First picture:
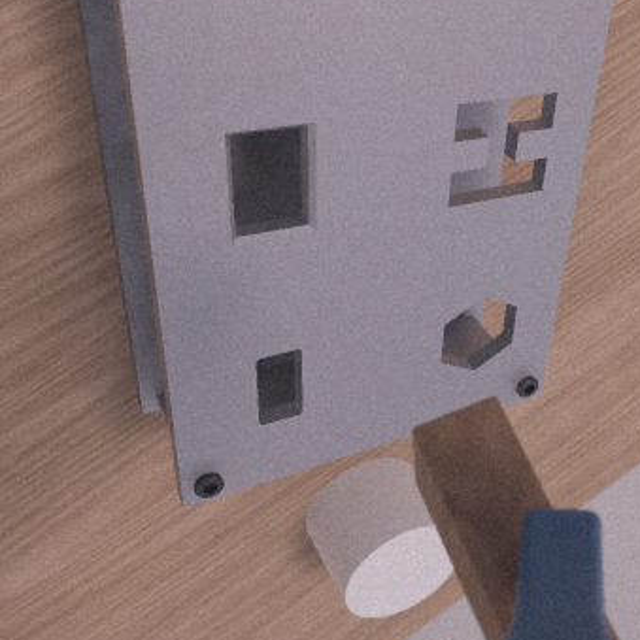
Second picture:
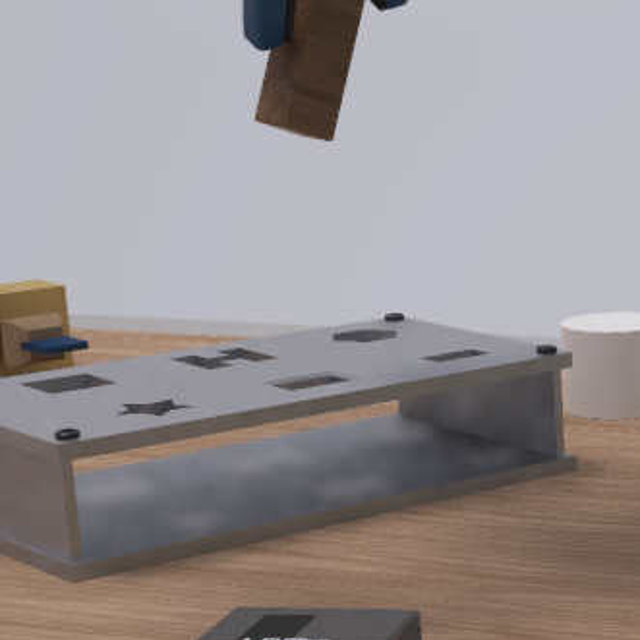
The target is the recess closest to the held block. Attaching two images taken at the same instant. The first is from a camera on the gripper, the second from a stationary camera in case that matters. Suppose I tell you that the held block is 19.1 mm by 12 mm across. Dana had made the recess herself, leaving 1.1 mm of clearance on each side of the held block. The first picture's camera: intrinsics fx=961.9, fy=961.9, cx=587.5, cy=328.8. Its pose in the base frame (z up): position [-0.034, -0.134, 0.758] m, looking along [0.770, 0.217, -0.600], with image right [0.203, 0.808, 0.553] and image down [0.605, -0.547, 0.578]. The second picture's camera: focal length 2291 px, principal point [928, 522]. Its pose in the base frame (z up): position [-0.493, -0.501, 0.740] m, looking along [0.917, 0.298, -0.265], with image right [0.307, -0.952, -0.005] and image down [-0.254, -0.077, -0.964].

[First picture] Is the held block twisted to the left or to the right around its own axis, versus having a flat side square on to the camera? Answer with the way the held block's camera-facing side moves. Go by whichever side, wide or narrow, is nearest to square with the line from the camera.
Right
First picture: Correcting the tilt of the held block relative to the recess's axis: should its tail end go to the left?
No
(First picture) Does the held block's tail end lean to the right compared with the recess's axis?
No
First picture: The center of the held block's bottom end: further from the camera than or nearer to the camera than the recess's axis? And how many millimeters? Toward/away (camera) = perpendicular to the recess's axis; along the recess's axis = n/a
Nearer, 0.4 mm
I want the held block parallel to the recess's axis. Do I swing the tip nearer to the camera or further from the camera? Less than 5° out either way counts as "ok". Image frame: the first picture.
Further
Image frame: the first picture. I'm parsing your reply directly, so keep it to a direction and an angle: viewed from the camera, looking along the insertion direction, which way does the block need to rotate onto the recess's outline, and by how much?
clockwise 13°
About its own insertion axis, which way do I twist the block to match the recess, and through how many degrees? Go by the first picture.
Clockwise, through 13 degrees.
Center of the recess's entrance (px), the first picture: [273, 185]
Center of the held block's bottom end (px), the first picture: [452, 438]
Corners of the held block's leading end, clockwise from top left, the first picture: [414, 427], [491, 396], [485, 447], [417, 476]
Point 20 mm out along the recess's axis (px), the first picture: [314, 242]
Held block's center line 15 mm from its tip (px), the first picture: [497, 533]
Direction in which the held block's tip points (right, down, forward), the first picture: [-0.45, -0.81, 0.38]
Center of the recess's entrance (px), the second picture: [311, 380]
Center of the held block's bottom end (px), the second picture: [293, 131]
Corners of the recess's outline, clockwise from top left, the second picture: [266, 382], [330, 371], [356, 378], [292, 389]
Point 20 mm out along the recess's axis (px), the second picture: [306, 312]
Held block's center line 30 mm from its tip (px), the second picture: [317, 28]
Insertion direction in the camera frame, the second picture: [0.01, 0.96, 0.27]
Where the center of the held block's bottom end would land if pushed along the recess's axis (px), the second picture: [312, 380]
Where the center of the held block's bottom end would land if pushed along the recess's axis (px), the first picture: [269, 185]
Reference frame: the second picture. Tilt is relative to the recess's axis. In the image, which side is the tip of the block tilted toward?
Left
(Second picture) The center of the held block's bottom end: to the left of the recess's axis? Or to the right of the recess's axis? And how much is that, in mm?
Right, 0.3 mm
